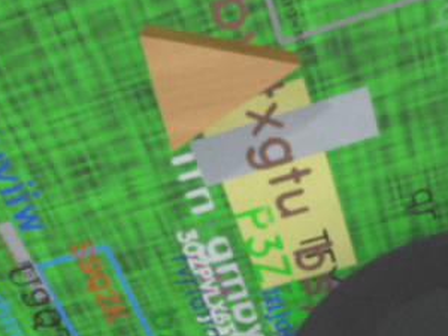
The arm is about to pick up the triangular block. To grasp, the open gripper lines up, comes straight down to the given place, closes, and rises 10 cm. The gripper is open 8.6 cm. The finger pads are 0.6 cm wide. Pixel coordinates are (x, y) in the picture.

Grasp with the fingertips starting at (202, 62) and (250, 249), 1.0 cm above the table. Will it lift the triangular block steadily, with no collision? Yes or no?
No
